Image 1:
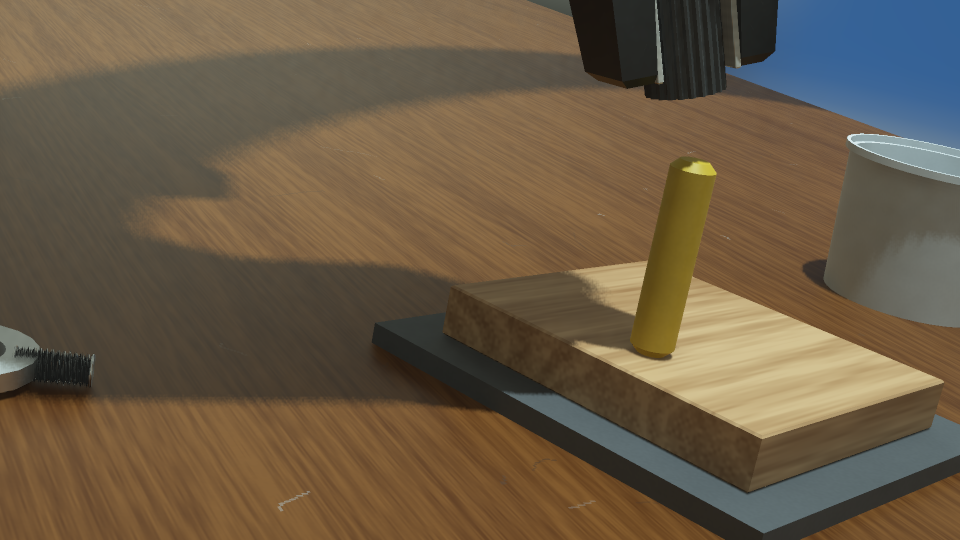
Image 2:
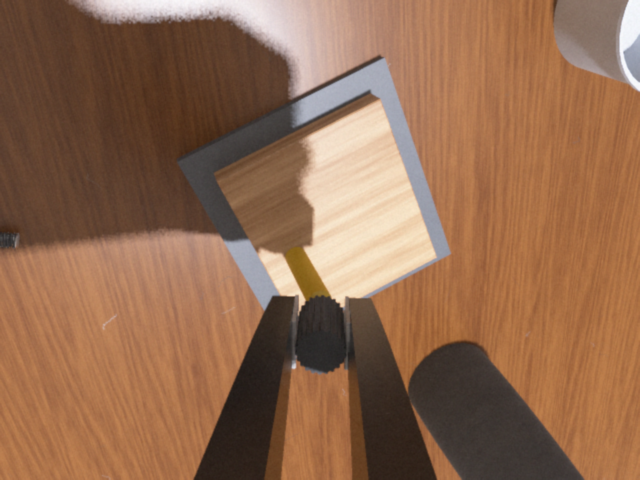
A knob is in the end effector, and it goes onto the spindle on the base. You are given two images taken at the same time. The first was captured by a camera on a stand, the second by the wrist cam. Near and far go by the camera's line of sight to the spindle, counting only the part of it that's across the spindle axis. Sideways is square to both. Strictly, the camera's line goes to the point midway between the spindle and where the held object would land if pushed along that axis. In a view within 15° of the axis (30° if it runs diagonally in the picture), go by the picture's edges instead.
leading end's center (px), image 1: (685, 91)
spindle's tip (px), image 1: (695, 160)
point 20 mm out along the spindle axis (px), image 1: (720, 51)
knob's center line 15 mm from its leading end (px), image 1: (678, 7)
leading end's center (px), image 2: (321, 315)
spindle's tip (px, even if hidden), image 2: (321, 303)
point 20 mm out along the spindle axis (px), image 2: (339, 337)
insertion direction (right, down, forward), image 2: [-0.28, -0.42, 0.86]
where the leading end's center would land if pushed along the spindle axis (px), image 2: (312, 297)
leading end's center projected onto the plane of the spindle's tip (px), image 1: (671, 154)
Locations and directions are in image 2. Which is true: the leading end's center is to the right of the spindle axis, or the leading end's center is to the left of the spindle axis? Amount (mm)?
left, 2 mm
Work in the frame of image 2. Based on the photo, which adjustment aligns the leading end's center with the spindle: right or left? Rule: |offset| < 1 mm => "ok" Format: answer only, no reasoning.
right
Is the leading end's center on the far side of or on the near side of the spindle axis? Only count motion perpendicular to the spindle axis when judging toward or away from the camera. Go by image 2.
near side
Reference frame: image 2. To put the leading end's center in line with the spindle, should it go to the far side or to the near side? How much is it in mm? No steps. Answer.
far side, 4 mm
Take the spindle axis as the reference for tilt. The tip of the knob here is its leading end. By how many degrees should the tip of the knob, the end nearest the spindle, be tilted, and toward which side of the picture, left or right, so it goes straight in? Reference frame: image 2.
13° to the left
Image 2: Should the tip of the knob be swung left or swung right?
It should be swung left.
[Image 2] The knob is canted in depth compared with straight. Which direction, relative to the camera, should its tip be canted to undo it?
Toward the camera
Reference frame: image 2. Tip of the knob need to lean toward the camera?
Yes
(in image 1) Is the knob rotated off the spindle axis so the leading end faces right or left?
right
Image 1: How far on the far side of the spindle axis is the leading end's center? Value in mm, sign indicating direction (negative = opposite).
1
